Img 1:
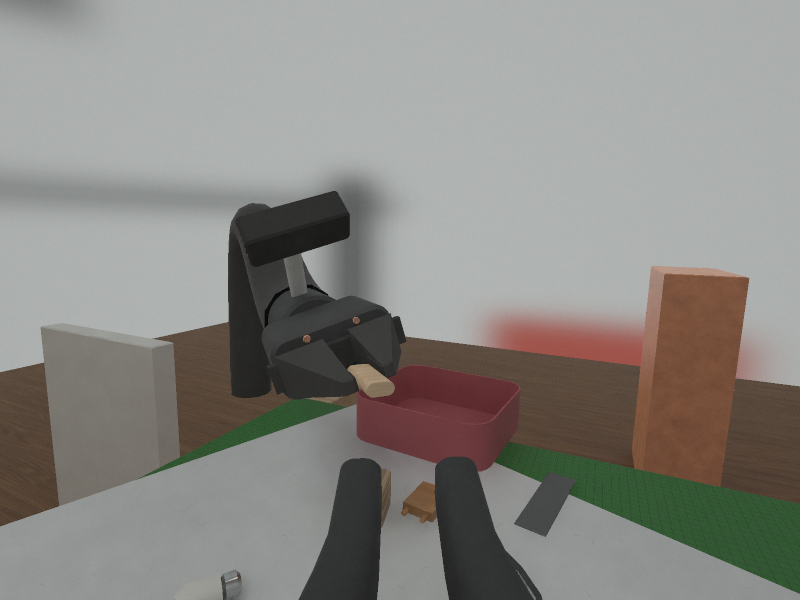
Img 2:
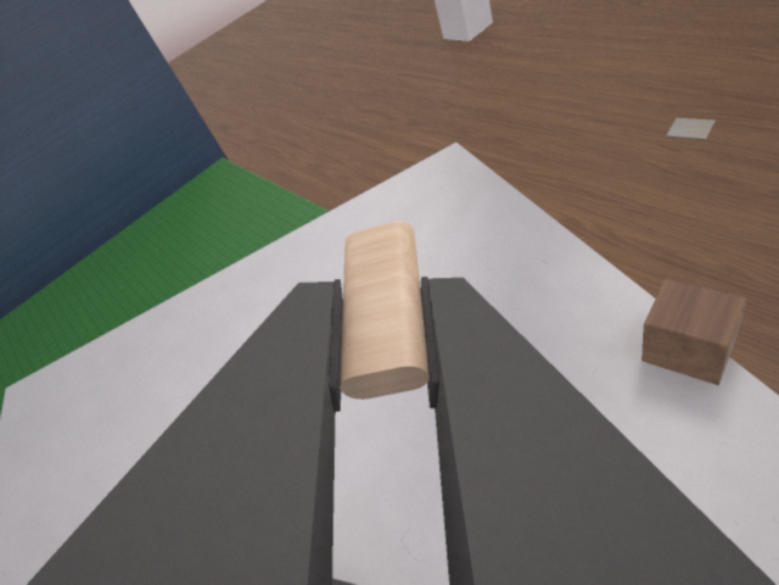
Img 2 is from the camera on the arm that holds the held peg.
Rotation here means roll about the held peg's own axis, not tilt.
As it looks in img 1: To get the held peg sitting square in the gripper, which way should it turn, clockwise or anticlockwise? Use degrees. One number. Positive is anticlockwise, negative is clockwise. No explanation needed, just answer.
17

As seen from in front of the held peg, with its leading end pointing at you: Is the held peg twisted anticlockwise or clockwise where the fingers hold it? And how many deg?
17° clockwise

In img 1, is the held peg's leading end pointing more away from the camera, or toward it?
Toward

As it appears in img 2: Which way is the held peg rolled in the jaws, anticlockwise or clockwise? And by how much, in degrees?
17° anticlockwise
